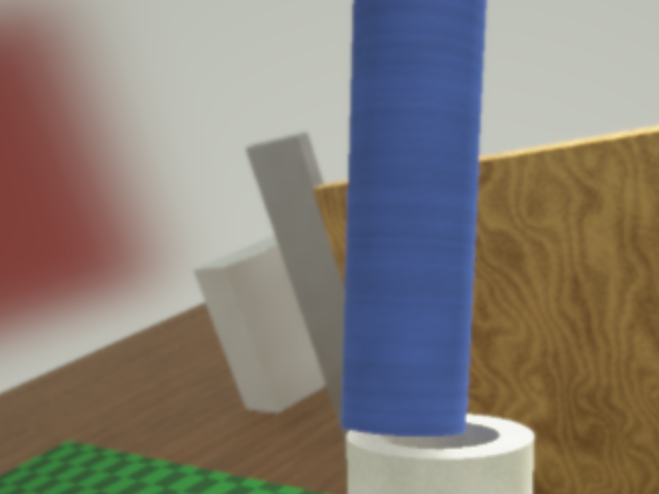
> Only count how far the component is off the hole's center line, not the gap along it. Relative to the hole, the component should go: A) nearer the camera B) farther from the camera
B
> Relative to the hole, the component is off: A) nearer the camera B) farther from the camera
A
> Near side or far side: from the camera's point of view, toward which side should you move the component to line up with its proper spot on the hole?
Far side
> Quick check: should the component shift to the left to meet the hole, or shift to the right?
It should shift to the right.
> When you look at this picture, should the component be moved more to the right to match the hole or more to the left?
right
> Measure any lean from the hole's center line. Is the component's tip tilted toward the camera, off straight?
Yes.
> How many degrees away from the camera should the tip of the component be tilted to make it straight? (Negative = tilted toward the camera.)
5.9°
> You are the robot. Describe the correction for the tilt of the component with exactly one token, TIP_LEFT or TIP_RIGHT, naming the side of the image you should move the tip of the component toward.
TIP_RIGHT
